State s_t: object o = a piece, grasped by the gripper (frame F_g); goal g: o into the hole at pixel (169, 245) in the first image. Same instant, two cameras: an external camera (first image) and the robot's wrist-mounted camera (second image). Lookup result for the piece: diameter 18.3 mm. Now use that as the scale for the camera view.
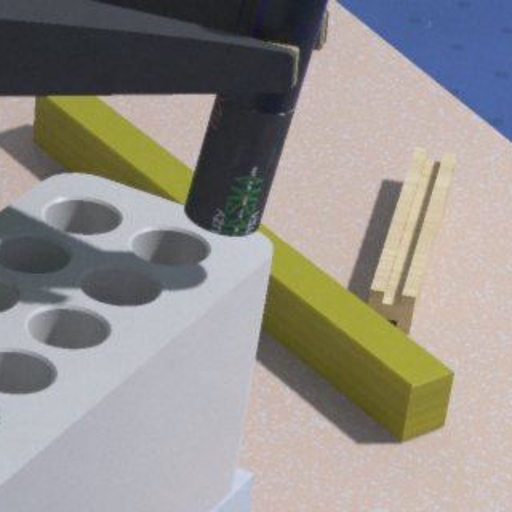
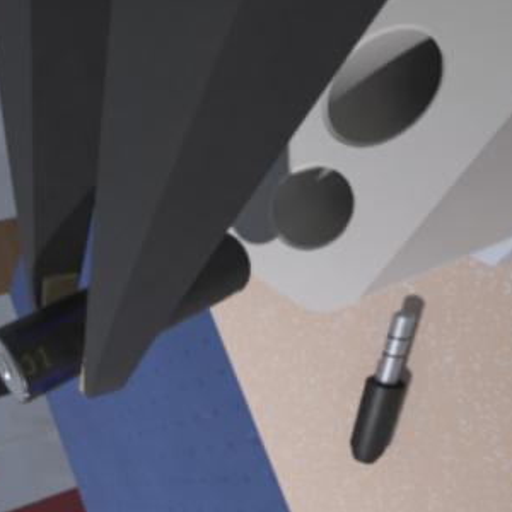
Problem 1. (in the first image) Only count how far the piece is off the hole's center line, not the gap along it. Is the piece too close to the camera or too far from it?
Too close
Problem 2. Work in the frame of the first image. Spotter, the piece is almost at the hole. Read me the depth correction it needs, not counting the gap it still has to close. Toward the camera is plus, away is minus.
-10.9 mm
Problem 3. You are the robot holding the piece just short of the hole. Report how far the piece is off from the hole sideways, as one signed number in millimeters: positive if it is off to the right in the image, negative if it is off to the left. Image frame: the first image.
+11.2 mm
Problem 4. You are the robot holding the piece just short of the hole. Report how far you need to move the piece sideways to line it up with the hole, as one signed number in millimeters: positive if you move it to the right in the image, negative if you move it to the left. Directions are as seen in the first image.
-11.2 mm
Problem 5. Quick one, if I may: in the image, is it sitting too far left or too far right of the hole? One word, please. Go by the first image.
right
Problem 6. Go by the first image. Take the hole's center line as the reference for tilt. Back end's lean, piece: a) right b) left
a
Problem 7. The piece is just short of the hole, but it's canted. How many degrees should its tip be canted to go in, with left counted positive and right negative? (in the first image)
-7°
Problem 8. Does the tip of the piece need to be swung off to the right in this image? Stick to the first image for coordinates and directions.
Yes.
